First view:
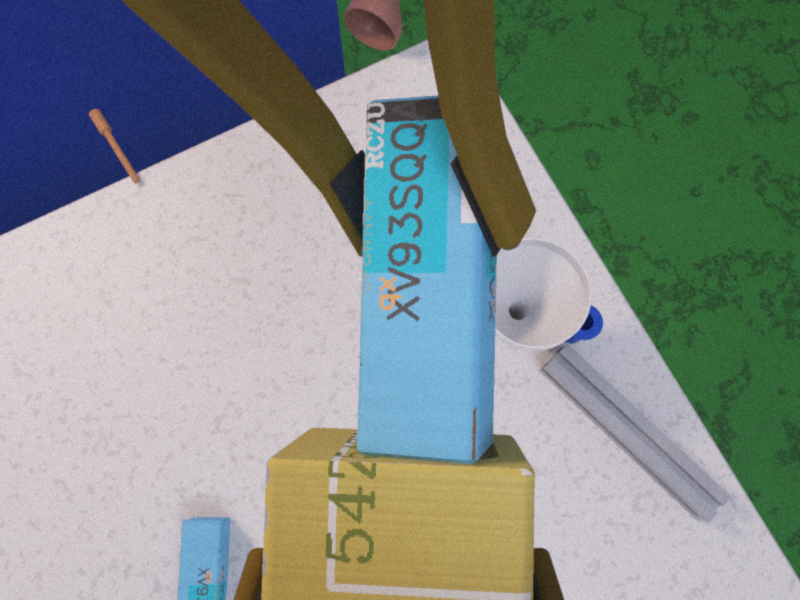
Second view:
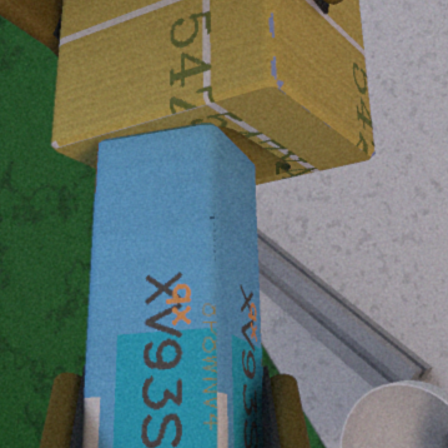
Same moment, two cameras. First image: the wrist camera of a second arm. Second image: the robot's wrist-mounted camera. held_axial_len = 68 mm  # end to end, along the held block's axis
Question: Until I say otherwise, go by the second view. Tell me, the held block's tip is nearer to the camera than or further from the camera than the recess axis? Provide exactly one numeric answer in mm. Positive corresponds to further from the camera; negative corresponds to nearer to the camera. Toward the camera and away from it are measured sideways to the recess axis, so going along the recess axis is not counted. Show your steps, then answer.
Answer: The second view: leading end at (178, 152), recess at (200, 163)
The first view: leading end at (428, 449), recess at (428, 444)
Let g be the gap along the axis, d the offset away from the second view's camera, and s the offset to the right in the second view
s ≈ -4.2 mm
In the second view it looks -2.0 mm out along the axis: 0.93 g + 0.36 d + 0.01 s = -2.0
In the first view it looks -0.1 mm across the axis (right is positive): 0.59 d - 0.81 s = -0.1
Solving: g = 0.2 mm, d = -5.9 mm
Answer: -5.9

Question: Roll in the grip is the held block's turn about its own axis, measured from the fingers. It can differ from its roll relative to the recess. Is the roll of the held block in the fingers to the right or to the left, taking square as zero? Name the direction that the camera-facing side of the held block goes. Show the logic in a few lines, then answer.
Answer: Across its leading end, its midline runs from (126, 160) to (233, 143)
Square in the fingers, that would run from (120, 151) to (236, 152)
So it's rolled about 24° to the left
Answer: left

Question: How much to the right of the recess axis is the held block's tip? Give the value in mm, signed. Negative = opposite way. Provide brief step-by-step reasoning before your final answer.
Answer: Leading end at (178, 152), recess at (200, 163)
Gap along the axis ≈ 0.1 mm
Pushed straight in, it lands at (178, 151)
Its miss has a component of 22.4 px to the left
Scale that way ≈ 5.3 px/mm
Offset = 22.4 / 5.3 = 4.2 mm
Answer: -4.2

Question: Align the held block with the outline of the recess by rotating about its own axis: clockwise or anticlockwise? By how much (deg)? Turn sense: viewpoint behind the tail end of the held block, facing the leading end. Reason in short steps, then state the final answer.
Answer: Across its leading end, its midline runs from (126, 160) to (233, 143)
Matched to the recess, that would run from (132, 164) to (227, 139)
So it's rolled about 12° clockwise
Answer: anticlockwise, 12°

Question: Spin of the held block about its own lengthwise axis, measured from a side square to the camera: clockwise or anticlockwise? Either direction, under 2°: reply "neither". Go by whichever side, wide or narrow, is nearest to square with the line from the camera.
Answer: anticlockwise
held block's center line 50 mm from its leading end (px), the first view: (434, 200)
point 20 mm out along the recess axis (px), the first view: (430, 348)
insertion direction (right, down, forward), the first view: [-0.03, 1.00, -0.04]
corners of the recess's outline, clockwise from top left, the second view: (98, 156), (222, 122), (299, 169), (182, 195)
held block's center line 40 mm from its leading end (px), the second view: (176, 380)
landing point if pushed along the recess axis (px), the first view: (428, 450)
